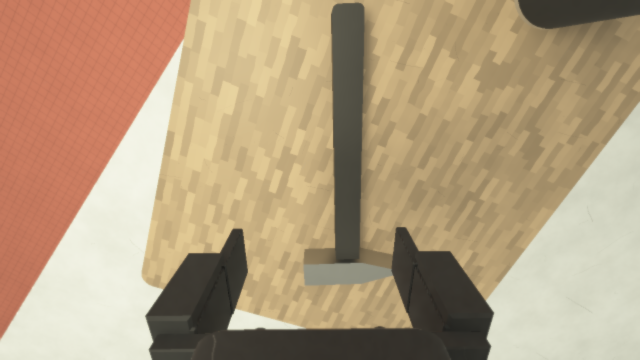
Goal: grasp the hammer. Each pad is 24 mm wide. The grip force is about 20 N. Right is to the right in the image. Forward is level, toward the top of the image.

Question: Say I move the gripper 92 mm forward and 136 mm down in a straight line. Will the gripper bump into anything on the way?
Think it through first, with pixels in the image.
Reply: Path of the gripper's tip: (319, 250) to (318, 59)
Height above the table: 170 mm to 34 mm
Nothing is in the way.
Answer: No
